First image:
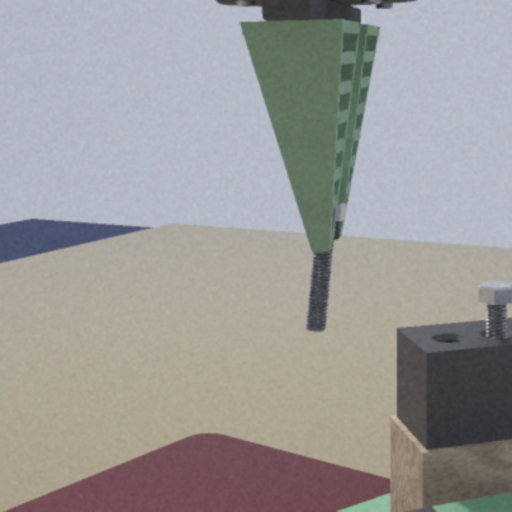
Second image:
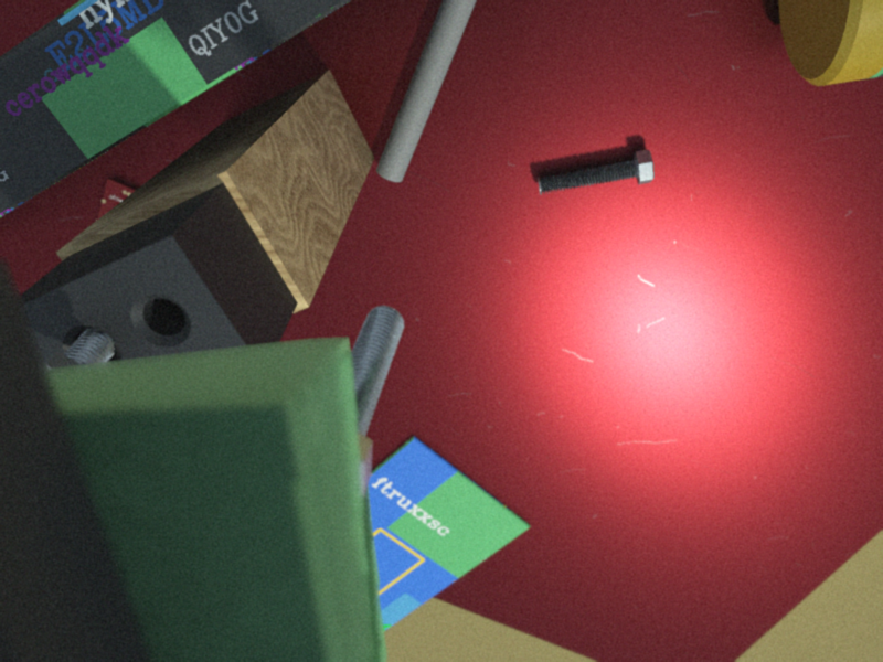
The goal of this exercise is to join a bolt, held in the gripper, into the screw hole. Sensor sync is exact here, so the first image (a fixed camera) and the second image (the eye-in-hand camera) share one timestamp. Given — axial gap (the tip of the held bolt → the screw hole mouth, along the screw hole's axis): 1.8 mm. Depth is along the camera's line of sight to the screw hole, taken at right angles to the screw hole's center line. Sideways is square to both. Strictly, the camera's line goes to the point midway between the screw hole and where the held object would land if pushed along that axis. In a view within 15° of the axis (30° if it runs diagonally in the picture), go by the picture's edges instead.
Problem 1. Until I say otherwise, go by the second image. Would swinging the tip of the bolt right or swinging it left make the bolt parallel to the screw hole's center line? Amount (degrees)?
left, 3°

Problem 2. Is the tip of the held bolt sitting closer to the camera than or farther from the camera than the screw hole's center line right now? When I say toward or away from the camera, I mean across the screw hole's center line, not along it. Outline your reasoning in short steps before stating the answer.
The second image: tip at [385, 321], screw hole at [160, 321]
The first image: tip at [315, 329], screw hole at [448, 338]
Let g be the gap along the axis, d the offset away from the second image's camera, and s the offset to the right in the second image
s ≈ 31.0 mm
In the second image it looks -19.6 mm out along the axis: 0.59 g + 0.79 d - 0.17 s = -19.6
In the first image it looks 2.2 mm out along the axis: 0.97 g + 0.21 d + 0.15 s = 2.2
Solving: g = 1.7 mm, d = -19.4 mm
So: closer

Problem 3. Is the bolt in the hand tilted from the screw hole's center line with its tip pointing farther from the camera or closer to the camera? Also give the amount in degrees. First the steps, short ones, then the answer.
If it were straight, the bolt would be seen about 29° from end-on
It's seen about 33° from end-on
Its rear end leans 33 - 29 = 4° farther from the camera, so its tip points closer to the camera
So: closer, 4°
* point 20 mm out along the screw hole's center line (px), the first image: [448, 265]
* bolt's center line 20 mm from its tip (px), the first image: [322, 257]
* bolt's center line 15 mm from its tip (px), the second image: [363, 376]
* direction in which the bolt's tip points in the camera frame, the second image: [0.14, -0.52, 0.84]
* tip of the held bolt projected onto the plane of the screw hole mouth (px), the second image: [387, 315]
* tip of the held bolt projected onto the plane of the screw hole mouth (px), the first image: [315, 336]

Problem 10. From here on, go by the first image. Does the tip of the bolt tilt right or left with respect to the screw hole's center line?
left
